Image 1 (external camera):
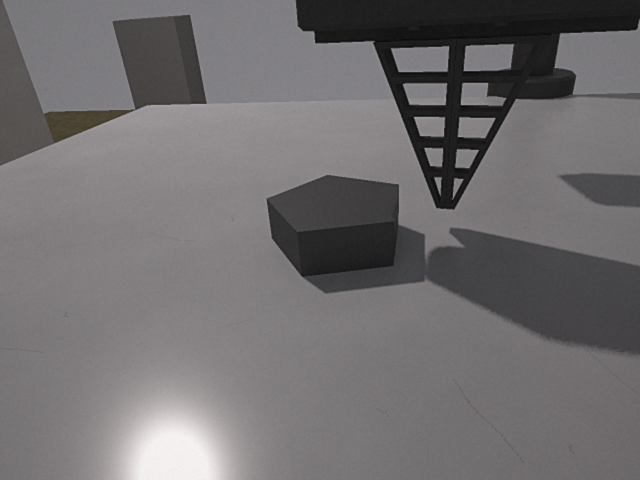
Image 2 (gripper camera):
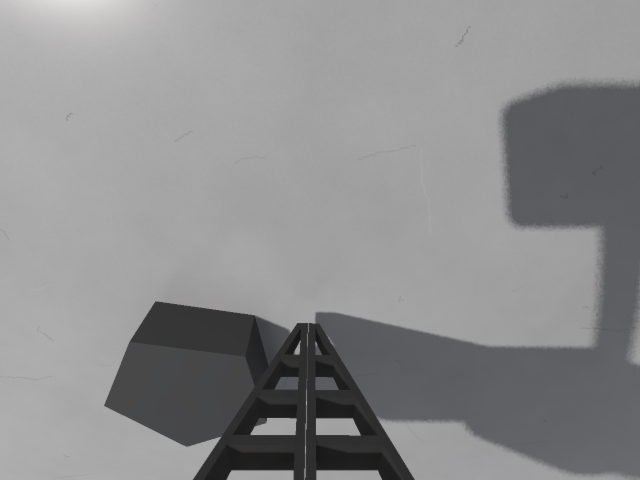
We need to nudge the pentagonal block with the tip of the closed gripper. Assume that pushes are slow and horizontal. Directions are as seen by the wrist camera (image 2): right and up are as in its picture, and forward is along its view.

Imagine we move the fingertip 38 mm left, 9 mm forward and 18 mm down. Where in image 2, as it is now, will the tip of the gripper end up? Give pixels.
(222, 363)

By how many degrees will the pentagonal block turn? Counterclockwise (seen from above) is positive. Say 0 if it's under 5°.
0
